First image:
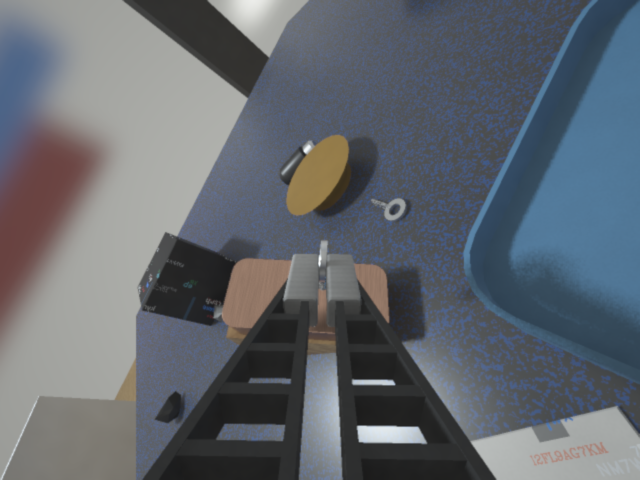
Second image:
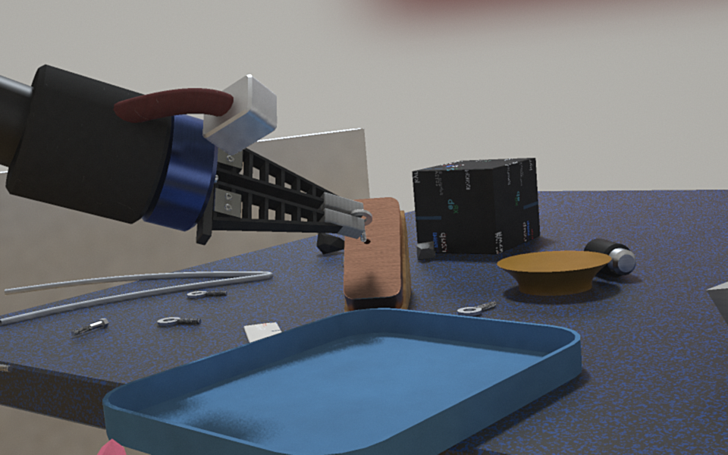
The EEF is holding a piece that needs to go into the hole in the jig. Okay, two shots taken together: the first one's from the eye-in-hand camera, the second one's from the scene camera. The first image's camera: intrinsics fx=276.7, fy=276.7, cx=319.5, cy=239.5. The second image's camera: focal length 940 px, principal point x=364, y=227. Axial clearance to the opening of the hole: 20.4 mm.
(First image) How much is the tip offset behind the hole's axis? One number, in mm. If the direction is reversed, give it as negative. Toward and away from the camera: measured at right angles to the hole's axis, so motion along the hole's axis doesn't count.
-3.5

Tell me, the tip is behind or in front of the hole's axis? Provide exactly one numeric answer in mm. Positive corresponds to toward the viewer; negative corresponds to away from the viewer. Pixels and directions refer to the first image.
3.5

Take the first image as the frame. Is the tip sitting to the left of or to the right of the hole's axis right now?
Right

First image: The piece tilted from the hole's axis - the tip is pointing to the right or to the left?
Left

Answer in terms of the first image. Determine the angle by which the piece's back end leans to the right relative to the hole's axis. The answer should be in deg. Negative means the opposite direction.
2
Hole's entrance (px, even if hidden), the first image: x=297, y=299
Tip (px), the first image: x=322, y=286
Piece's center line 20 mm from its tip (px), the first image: x=323, y=266
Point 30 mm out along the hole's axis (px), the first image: x=290, y=277
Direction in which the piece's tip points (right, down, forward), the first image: [0.00, 0.54, 0.84]
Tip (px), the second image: x=363, y=239
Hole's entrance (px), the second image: x=367, y=241
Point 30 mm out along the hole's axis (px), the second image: x=361, y=214
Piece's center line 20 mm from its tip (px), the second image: x=360, y=221
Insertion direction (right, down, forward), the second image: [0.13, 0.60, 0.79]
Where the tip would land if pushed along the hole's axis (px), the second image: x=367, y=257
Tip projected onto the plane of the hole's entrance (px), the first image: x=323, y=300
